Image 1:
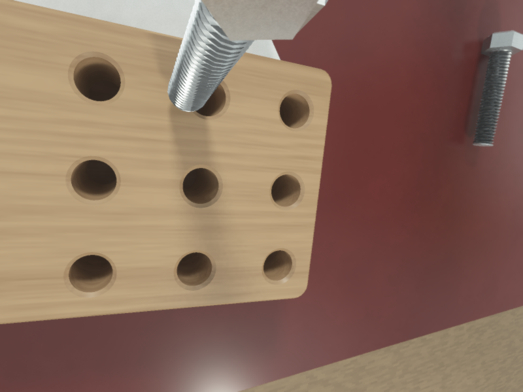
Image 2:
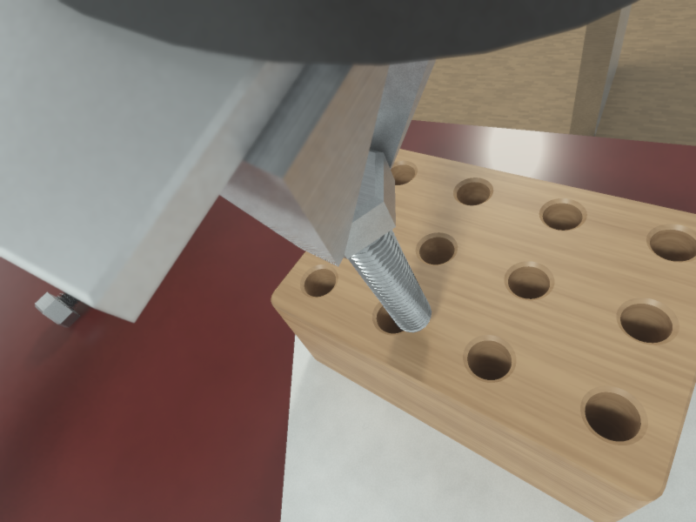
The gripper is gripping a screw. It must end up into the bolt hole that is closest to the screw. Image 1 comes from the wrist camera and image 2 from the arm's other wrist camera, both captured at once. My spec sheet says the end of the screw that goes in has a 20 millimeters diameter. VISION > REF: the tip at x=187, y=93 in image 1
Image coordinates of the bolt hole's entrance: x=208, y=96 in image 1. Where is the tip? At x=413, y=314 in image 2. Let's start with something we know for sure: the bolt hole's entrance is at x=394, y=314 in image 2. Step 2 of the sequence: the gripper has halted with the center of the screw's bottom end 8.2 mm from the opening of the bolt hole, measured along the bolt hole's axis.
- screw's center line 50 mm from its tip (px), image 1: x=209, y=51
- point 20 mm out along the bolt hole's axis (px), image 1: x=217, y=91
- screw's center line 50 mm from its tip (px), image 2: x=387, y=273
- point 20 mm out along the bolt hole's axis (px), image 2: x=386, y=295
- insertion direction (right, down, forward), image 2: [0.26, 0.58, 0.77]
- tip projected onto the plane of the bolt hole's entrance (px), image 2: x=415, y=322
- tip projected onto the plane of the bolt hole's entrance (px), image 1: x=184, y=95
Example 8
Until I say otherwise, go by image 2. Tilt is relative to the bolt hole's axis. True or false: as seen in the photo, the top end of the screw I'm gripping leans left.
True
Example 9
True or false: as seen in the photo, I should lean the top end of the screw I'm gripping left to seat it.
False
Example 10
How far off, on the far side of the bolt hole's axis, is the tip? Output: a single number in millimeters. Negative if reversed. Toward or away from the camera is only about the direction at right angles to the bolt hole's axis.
-8.3
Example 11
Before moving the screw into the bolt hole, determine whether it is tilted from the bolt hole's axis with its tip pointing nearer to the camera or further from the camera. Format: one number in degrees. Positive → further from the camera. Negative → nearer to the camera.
7
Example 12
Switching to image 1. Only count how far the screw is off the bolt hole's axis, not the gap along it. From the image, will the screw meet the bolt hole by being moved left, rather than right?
No
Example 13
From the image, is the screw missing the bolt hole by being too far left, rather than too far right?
Yes
